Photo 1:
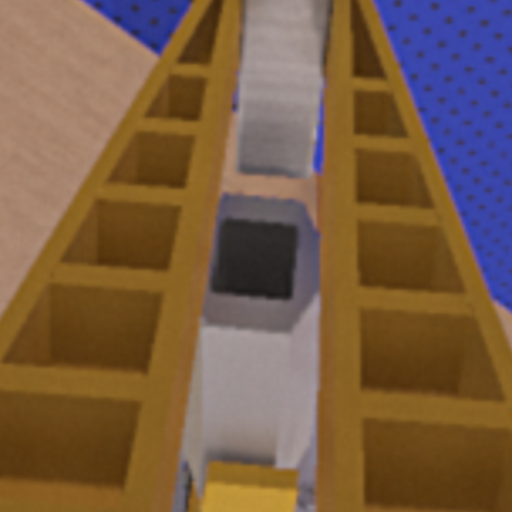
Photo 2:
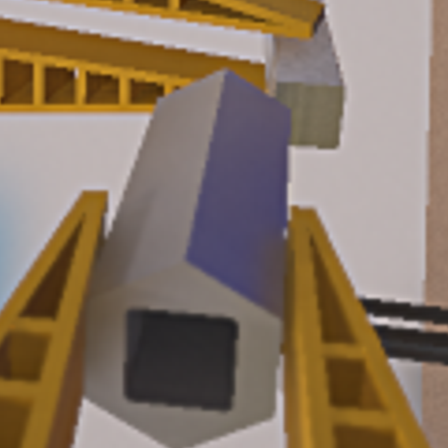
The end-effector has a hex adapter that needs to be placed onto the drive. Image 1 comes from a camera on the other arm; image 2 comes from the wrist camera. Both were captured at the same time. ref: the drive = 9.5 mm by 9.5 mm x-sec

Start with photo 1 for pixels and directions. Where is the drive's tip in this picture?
(275, 142)
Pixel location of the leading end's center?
(255, 257)
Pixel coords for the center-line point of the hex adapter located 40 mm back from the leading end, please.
(244, 413)
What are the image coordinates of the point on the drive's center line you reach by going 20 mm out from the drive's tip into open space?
(268, 225)
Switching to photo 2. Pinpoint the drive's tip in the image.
(307, 115)
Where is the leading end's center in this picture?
(222, 138)
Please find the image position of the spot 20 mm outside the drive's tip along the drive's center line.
(318, 183)
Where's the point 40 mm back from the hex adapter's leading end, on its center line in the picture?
(189, 311)
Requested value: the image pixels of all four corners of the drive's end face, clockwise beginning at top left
(276, 80), (346, 86), (338, 149), (269, 144)
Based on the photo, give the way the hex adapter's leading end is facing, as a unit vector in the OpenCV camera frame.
[0.11, -0.32, 0.94]
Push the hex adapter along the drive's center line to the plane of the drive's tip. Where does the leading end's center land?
(223, 117)
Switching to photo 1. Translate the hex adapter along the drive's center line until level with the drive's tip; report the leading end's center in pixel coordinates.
(257, 228)
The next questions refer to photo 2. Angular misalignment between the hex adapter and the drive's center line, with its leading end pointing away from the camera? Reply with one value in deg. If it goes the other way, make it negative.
1
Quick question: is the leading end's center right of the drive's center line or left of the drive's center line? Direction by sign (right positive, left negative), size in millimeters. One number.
-12
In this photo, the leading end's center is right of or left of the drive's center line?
left
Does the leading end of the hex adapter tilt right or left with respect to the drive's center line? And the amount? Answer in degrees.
right, 4 deg
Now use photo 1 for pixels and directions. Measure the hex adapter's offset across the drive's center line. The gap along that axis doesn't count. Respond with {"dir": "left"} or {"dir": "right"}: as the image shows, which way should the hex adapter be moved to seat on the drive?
{"dir": "right"}
